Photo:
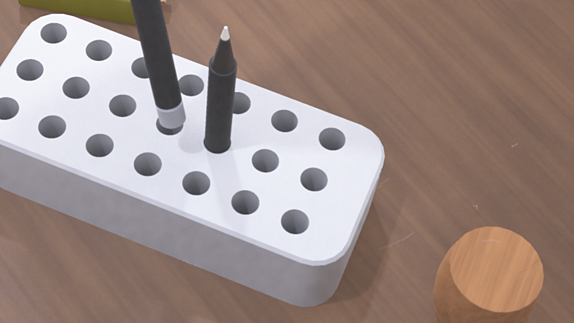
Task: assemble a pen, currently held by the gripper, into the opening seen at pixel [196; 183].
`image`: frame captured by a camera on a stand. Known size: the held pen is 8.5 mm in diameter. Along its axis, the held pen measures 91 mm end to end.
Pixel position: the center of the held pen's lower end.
x=173, y=121

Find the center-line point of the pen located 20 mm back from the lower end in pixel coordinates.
x=162, y=74

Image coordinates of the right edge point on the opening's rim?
x=210, y=183

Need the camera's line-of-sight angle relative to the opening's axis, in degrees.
30

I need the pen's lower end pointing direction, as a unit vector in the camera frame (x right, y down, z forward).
[0.09, 0.68, 0.73]

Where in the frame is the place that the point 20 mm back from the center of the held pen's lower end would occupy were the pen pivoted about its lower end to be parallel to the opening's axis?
x=173, y=84

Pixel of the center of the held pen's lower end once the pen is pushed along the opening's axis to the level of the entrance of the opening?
x=172, y=147

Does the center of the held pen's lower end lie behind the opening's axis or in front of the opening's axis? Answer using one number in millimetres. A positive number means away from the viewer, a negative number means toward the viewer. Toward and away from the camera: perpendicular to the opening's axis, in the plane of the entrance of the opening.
+13.0

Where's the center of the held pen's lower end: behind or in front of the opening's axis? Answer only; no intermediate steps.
Behind

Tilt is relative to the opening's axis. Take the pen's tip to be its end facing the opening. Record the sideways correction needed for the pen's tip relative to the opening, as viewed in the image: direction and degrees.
Left, 10°

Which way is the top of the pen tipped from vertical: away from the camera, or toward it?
away

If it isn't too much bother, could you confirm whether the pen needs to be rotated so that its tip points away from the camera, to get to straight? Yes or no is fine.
Yes

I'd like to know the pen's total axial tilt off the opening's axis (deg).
16
